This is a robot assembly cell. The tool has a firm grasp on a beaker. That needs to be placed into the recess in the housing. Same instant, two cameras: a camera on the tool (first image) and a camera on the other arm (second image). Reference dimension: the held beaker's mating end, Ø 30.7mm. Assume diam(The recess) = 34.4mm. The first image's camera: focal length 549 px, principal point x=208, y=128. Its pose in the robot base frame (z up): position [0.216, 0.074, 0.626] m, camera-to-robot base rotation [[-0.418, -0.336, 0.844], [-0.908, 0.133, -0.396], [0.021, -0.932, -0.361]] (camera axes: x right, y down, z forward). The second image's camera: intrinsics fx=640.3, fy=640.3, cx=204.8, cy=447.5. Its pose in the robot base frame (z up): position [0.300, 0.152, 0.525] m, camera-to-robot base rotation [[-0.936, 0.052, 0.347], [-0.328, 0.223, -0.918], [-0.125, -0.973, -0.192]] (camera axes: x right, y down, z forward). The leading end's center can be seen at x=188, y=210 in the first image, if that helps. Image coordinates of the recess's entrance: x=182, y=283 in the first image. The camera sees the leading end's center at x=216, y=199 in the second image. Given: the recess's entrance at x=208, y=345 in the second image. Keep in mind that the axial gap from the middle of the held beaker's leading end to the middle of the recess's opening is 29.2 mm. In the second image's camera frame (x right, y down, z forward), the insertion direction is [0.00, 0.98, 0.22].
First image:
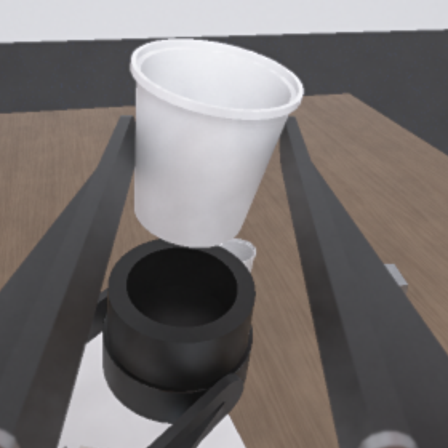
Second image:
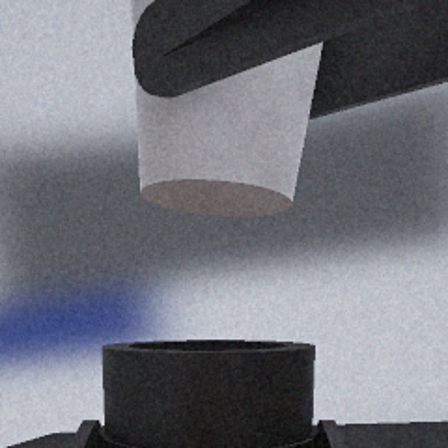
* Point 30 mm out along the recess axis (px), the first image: x=189, y=203
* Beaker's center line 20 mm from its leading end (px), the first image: x=201, y=149
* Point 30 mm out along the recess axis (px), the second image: x=207, y=197
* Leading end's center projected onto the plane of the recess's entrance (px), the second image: x=216, y=345
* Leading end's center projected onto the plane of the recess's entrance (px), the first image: x=181, y=289
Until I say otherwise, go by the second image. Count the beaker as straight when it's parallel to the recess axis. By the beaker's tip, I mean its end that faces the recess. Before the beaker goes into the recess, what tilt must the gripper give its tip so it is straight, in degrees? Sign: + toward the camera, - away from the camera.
-4°
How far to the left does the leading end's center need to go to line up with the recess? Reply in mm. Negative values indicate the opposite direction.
1.7
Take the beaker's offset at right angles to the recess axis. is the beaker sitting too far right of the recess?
yes
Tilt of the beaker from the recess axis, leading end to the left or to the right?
Left
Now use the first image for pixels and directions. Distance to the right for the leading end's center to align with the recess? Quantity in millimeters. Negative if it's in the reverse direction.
0.0
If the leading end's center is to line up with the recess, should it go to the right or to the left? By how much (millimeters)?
0.0 mm
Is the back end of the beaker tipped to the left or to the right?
right
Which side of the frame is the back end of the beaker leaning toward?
Right
